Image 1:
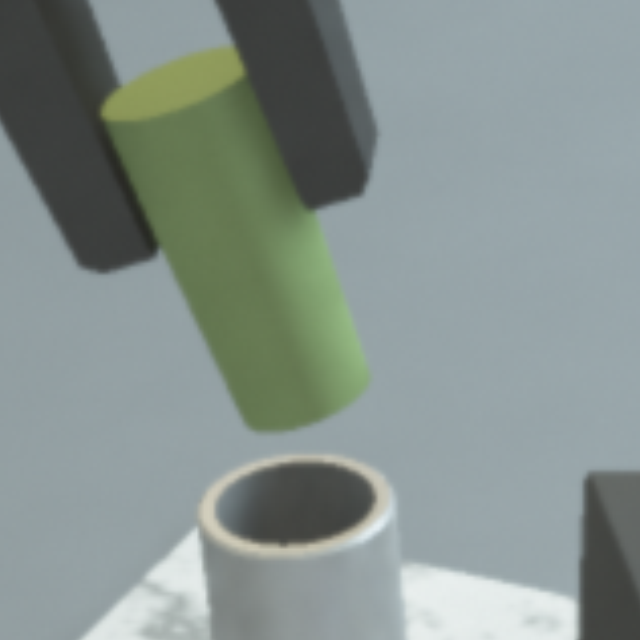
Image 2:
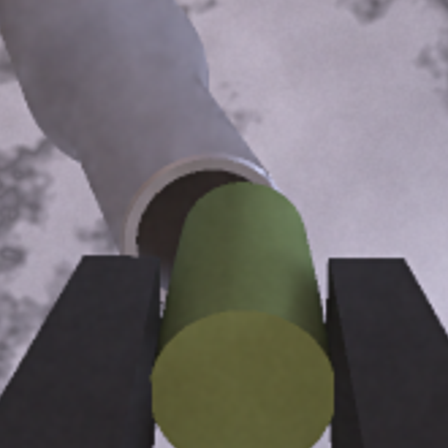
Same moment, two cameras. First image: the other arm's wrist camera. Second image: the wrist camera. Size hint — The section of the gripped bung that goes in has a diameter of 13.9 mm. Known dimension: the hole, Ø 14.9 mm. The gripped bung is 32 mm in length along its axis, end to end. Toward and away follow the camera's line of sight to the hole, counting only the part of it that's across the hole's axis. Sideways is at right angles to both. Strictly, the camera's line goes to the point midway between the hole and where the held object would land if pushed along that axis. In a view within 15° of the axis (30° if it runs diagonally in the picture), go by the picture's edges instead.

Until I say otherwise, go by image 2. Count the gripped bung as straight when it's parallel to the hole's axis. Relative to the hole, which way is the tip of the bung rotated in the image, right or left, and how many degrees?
Right, 12 degrees
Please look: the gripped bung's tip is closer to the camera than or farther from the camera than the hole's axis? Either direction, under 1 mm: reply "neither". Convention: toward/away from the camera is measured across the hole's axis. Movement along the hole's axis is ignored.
closer
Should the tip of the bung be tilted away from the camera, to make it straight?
No
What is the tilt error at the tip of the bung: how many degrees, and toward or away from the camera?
10° away from the camera
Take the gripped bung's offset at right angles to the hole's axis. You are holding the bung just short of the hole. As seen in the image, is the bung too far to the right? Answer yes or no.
Yes
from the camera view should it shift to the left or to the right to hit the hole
to the left
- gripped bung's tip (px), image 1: (306, 397)
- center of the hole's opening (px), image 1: (295, 502)
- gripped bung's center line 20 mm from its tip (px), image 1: (229, 205)
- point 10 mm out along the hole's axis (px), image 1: (284, 407)
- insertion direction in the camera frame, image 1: [0.09, 0.90, 0.42]
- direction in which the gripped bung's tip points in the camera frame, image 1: [0.34, 0.88, 0.33]
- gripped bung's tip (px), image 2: (244, 240)
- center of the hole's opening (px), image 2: (205, 235)
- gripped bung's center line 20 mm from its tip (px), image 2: (243, 327)
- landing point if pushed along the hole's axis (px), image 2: (221, 204)
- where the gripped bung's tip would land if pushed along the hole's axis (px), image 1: (315, 482)
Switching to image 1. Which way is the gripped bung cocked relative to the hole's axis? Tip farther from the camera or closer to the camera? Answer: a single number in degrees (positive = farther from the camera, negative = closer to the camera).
-5
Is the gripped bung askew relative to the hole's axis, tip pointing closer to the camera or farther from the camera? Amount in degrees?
5 deg closer
